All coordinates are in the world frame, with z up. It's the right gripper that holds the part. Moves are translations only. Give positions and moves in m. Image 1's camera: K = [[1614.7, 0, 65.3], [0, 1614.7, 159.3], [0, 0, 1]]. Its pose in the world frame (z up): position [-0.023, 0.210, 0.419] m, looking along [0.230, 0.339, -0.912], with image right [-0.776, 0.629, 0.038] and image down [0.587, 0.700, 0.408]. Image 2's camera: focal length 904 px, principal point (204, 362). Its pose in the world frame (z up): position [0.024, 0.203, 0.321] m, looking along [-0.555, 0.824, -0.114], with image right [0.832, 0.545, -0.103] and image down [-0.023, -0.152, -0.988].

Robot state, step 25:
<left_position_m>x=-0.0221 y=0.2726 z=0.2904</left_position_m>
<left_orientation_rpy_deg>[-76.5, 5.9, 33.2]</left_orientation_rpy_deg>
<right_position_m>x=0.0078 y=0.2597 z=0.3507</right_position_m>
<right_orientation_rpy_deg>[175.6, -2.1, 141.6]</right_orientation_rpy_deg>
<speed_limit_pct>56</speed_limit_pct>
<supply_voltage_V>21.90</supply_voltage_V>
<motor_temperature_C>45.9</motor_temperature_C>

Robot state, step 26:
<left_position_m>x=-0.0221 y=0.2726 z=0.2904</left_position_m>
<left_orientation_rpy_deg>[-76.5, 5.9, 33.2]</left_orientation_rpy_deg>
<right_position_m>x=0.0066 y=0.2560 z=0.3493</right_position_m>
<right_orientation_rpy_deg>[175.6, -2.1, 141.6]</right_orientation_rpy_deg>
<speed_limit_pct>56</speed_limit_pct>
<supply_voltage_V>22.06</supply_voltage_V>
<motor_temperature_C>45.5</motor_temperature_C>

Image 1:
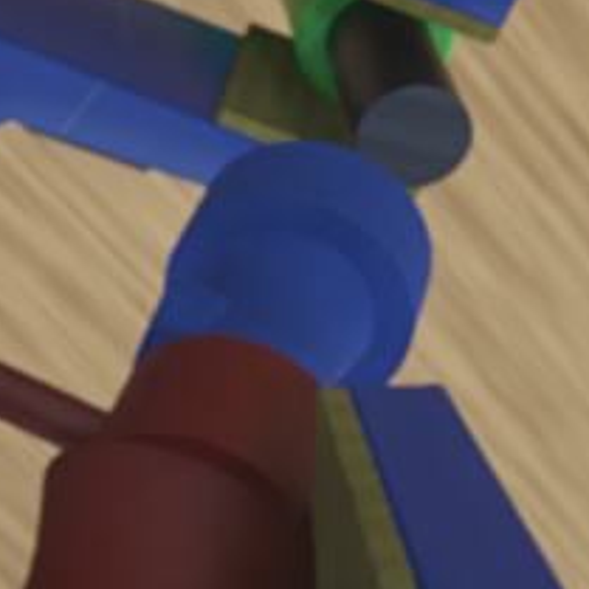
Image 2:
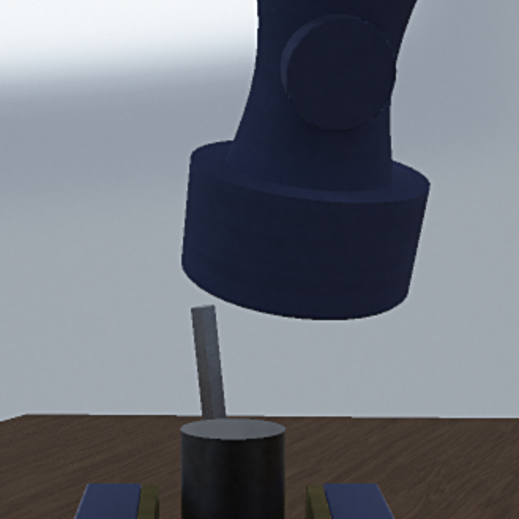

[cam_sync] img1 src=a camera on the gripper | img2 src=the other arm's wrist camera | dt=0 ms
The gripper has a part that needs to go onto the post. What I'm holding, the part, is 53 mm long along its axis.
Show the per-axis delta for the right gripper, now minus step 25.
x=-0.0012 y=-0.0037 z=-0.0014
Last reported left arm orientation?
[-76.5, 5.9, 33.2]
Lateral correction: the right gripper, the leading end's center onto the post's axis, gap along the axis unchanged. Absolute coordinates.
x=-0.0016 y=0.2609 z=0.3498
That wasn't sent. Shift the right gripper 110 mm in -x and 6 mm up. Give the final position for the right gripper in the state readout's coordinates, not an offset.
x=-0.1034 y=0.2560 z=0.3553
